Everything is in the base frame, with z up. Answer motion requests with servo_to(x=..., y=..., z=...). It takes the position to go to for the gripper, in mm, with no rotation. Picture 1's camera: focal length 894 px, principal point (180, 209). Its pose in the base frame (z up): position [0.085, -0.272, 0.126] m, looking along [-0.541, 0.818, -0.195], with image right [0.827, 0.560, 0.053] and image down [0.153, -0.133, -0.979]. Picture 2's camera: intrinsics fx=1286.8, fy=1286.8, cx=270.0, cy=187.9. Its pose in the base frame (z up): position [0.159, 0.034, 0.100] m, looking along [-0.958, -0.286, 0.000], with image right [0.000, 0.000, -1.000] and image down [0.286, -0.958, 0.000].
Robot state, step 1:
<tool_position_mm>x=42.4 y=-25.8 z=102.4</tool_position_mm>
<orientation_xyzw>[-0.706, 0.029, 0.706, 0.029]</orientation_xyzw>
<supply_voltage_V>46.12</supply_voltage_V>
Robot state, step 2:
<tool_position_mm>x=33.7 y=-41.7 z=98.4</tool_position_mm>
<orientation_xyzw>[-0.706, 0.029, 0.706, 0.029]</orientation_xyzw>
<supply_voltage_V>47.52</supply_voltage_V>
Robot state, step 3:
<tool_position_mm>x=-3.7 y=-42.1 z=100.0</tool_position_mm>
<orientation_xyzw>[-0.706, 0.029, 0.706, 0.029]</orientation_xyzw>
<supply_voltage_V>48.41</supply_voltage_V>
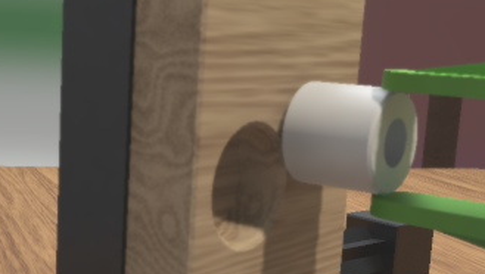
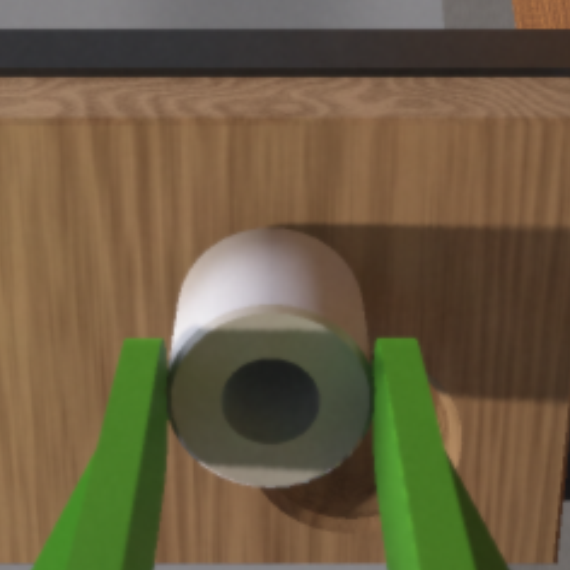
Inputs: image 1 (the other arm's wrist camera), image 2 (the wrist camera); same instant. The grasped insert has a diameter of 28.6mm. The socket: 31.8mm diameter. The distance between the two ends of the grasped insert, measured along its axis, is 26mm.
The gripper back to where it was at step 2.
servo_to(x=33.7, y=-41.7, z=98.4)
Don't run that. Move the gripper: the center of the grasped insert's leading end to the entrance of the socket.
servo_to(x=-7.7, y=-66.6, z=86.5)
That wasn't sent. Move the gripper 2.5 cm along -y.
servo_to(x=-3.7, y=-67.1, z=100.0)
